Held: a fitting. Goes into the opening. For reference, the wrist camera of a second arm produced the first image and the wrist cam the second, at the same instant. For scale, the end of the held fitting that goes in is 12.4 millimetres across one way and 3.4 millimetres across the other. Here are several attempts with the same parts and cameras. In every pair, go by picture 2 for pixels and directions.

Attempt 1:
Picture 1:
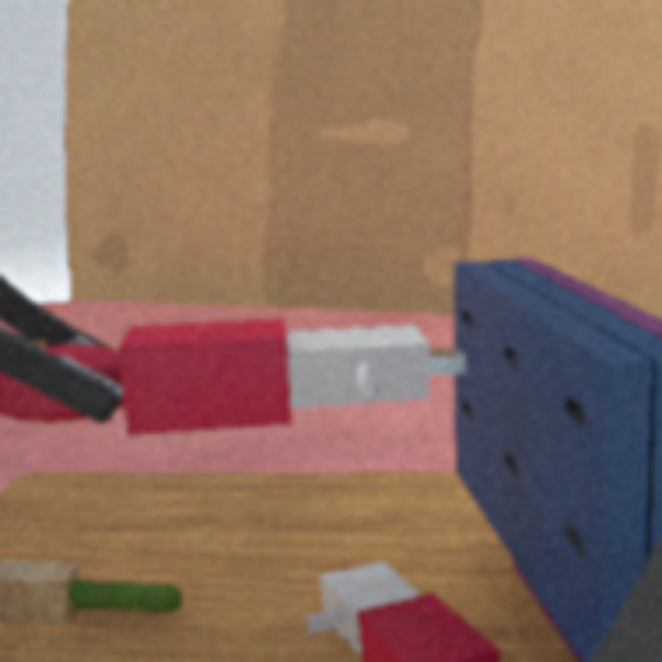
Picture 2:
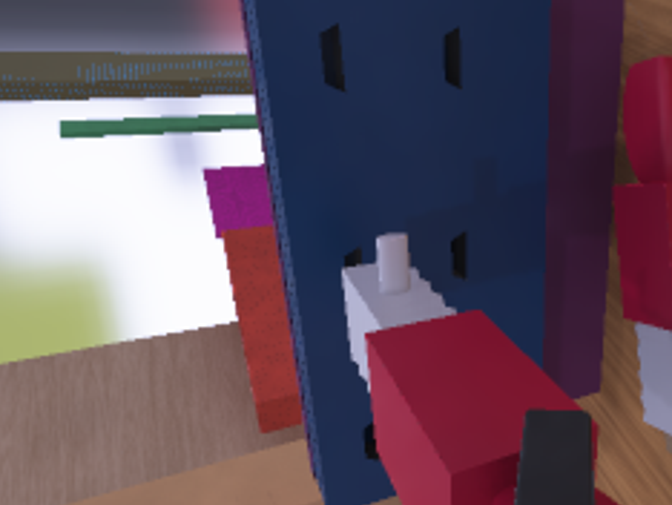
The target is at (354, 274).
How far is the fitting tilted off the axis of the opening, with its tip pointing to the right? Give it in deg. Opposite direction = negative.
0
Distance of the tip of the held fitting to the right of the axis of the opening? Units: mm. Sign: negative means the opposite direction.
0
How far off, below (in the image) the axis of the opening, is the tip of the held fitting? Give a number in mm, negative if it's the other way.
0
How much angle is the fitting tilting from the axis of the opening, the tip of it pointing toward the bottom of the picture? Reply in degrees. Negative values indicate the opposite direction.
0
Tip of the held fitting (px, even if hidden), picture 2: (367, 292)

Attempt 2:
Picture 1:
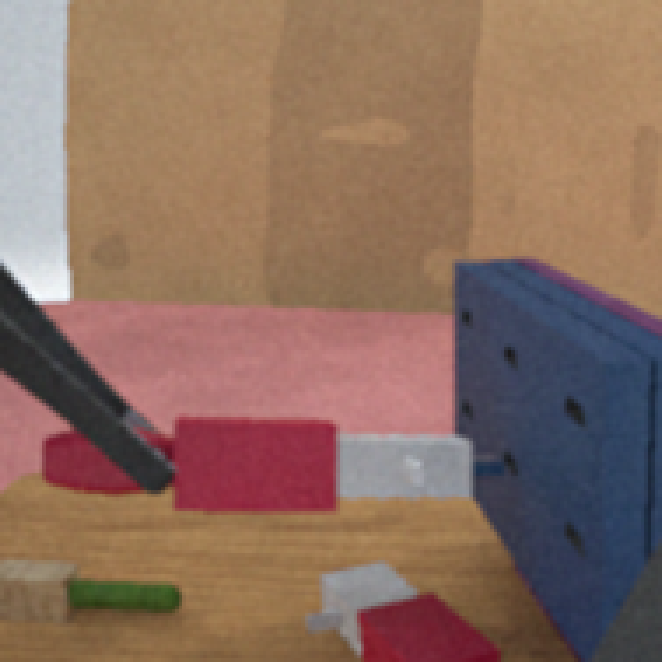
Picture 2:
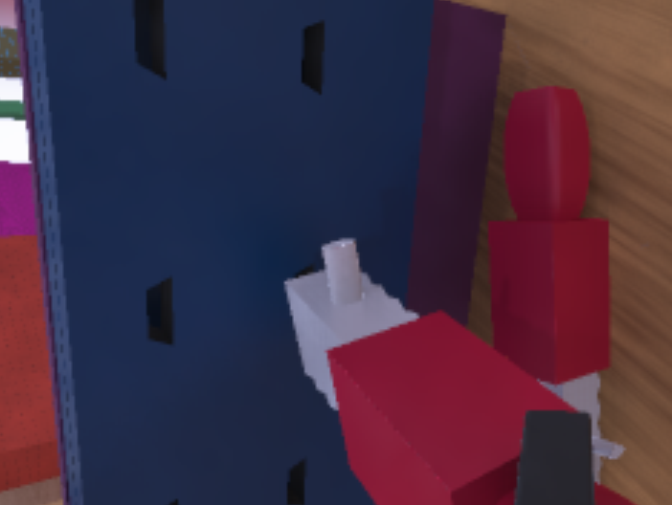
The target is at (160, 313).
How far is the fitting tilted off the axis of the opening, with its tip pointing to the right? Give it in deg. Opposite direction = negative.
5
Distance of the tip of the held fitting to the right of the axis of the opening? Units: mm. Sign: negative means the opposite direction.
25
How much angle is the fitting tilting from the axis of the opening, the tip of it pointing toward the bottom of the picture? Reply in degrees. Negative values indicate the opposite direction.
2
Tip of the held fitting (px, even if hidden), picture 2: (312, 302)
